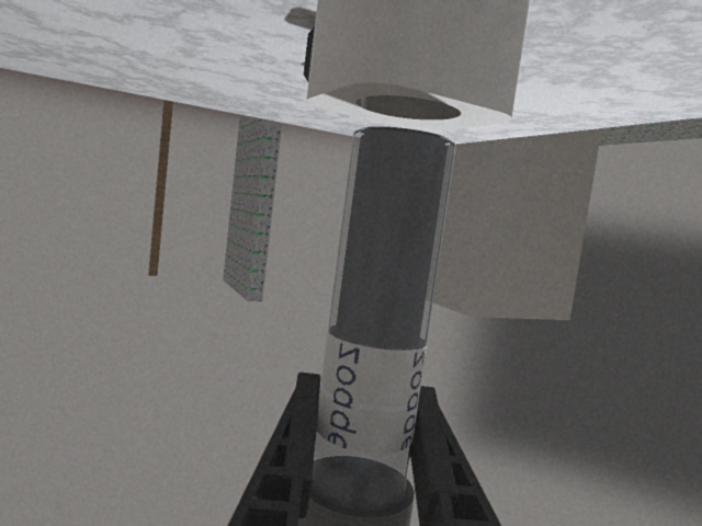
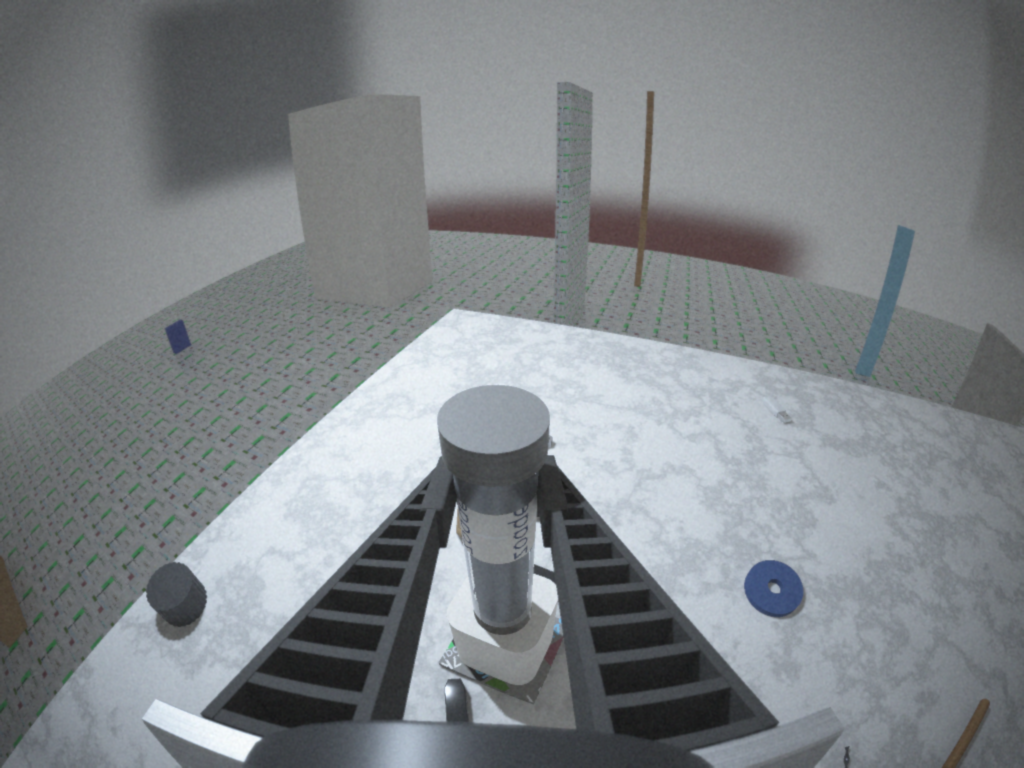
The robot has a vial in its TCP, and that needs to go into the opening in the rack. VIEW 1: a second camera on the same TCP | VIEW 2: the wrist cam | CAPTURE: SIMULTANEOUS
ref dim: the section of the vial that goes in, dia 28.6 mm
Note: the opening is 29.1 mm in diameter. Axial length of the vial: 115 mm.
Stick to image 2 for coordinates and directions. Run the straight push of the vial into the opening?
Yes. It's lined up and straight, so slide it straight in.
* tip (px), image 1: (404, 136)
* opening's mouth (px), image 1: (408, 108)
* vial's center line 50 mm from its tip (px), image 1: (380, 312)
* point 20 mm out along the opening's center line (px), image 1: (398, 181)
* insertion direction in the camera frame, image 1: [0.12, -0.99, -0.10]
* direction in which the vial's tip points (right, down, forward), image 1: [0.13, -0.99, -0.10]
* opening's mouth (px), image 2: (502, 609)
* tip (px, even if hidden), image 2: (502, 602)
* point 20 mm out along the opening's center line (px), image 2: (501, 590)
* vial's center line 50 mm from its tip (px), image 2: (499, 544)
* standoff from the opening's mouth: 7.4 mm
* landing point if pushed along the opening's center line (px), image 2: (502, 609)
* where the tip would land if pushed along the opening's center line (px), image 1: (408, 108)
